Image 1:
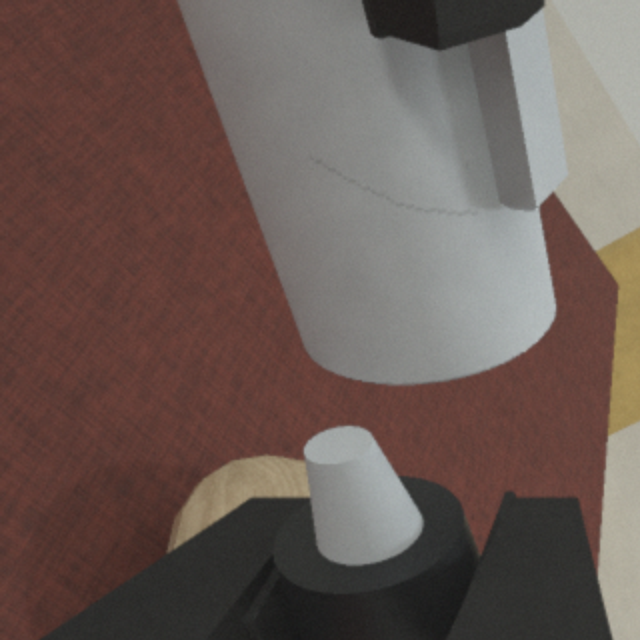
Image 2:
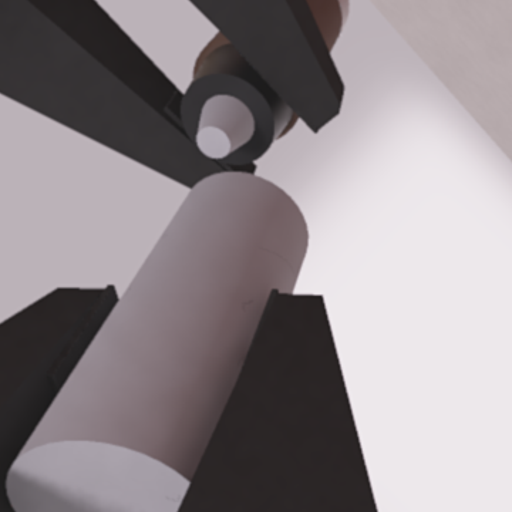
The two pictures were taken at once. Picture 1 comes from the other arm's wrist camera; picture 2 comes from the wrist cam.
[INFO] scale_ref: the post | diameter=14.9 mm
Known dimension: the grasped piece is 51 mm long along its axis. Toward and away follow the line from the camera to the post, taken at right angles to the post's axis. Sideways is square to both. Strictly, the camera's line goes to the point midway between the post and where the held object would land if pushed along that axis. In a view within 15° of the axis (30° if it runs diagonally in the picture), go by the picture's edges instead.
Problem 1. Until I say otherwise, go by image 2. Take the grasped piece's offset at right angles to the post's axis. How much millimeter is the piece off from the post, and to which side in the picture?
9 mm to the right
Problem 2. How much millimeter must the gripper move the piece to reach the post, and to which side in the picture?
9 mm to the left
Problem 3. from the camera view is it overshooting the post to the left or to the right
to the right
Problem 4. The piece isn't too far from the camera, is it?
Yes, it is.
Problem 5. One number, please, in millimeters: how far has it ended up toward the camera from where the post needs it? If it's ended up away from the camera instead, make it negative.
-8 mm
